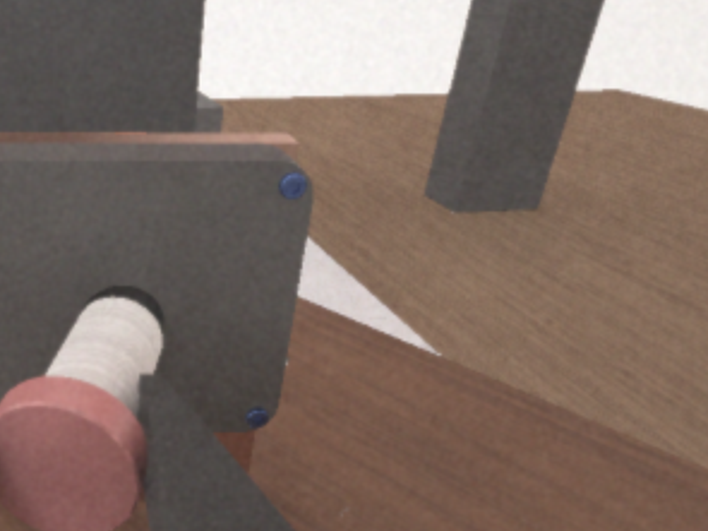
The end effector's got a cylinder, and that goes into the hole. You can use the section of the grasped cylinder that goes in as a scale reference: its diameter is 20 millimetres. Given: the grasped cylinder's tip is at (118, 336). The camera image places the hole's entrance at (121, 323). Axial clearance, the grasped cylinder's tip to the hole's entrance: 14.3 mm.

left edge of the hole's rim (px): (79, 329)
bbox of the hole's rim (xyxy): [79, 285, 164, 359]
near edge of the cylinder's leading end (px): (113, 297)
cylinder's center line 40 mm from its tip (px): (68, 445)
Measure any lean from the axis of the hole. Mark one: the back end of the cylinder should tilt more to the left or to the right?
right
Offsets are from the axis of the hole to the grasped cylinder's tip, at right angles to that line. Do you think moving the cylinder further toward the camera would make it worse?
Yes
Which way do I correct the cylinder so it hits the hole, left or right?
right
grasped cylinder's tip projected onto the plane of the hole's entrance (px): (114, 307)
